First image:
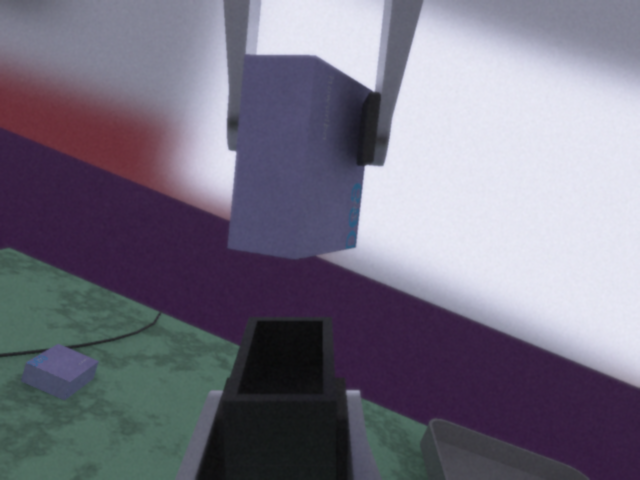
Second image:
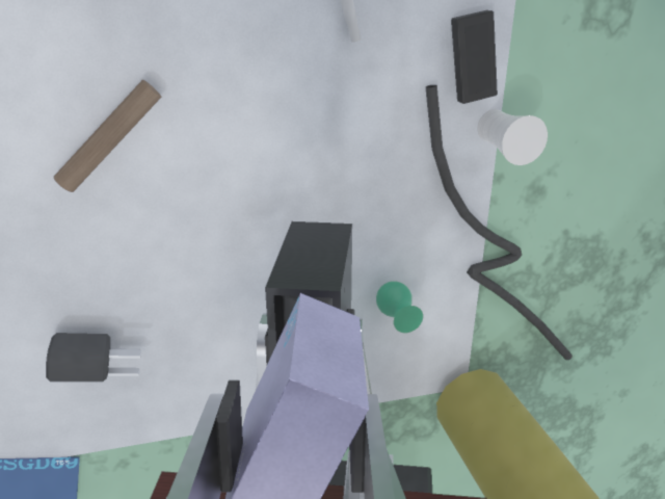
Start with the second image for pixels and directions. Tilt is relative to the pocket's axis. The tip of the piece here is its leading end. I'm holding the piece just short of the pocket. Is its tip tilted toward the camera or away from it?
Away from the camera.
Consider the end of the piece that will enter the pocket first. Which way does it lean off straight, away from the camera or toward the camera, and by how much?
Away from the camera, 10°
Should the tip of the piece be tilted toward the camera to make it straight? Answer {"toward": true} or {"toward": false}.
{"toward": true}
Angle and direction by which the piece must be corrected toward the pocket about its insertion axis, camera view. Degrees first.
24° counterclockwise
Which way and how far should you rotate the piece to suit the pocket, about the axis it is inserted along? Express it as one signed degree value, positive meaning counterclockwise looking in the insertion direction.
+24°
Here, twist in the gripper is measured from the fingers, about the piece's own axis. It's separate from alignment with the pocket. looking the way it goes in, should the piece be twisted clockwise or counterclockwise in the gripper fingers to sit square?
counterclockwise
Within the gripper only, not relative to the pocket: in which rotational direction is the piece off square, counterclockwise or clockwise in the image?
Clockwise
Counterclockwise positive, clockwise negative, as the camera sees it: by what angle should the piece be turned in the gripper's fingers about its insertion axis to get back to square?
24°
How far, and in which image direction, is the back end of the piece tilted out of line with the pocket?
4° to the right
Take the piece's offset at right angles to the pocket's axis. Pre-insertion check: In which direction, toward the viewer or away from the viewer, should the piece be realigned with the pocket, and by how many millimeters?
Away from the viewer, 11 mm
